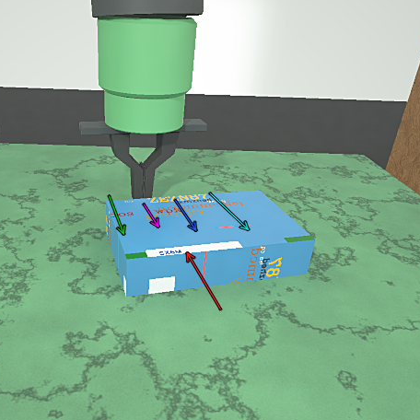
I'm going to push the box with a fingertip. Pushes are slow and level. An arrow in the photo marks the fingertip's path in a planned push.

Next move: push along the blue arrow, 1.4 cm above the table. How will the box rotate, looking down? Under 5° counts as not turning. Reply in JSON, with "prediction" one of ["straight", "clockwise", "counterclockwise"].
{"prediction": "straight"}
